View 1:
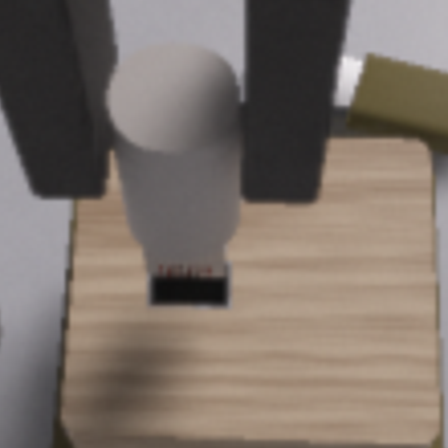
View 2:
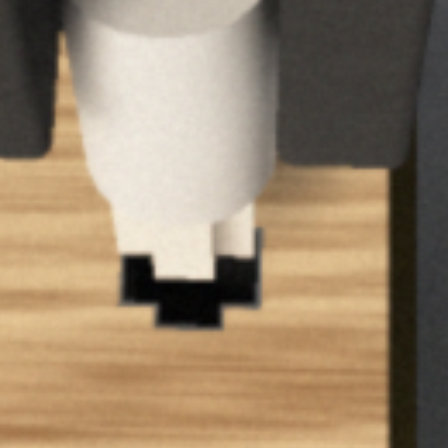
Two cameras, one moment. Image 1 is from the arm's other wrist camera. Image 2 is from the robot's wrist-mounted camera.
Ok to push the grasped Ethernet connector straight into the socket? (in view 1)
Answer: Yes. It's lined up and straight, so guide it straight in.
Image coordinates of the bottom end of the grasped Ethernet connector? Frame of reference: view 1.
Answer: (187, 255)
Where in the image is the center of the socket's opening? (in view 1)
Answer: (189, 283)
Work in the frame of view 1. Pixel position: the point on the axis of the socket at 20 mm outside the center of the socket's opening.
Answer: (185, 231)
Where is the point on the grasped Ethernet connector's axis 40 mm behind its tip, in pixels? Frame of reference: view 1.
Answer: (176, 120)
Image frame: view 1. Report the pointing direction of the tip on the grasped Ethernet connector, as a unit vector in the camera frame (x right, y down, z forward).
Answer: [0.02, 0.36, 0.93]
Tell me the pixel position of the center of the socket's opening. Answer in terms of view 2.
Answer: (191, 266)
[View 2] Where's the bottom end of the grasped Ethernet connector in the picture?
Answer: (187, 220)
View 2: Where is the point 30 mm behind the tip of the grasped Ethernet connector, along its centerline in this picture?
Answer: (174, 57)
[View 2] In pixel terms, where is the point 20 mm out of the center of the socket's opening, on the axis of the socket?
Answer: (183, 175)
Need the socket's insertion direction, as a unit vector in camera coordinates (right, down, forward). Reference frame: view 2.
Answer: [0.02, 0.36, 0.93]
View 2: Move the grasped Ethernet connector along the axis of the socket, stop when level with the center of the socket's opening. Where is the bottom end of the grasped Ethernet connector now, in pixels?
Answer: (191, 268)
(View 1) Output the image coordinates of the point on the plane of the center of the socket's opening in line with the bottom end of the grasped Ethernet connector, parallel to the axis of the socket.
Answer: (189, 282)
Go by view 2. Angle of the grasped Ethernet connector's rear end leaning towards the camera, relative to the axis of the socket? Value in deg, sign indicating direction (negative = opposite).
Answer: 0
